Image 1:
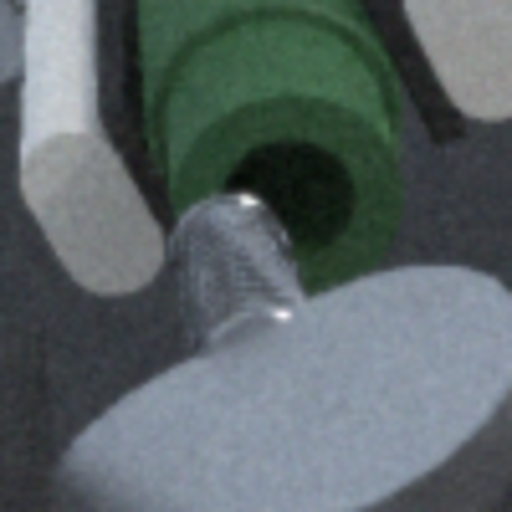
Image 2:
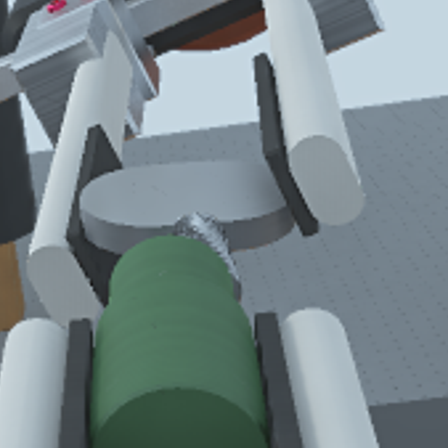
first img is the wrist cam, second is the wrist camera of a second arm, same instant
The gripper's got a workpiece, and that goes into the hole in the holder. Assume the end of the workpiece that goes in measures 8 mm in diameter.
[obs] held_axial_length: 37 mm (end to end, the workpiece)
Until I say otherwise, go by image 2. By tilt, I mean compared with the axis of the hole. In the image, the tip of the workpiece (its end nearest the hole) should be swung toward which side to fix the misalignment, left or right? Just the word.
left

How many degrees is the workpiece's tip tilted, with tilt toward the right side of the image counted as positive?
4°

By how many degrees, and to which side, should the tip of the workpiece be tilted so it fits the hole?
4° to the left

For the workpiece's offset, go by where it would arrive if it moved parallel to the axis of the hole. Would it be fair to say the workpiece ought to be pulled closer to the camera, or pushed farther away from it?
pulled

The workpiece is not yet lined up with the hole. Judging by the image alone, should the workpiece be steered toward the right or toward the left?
Toward the left
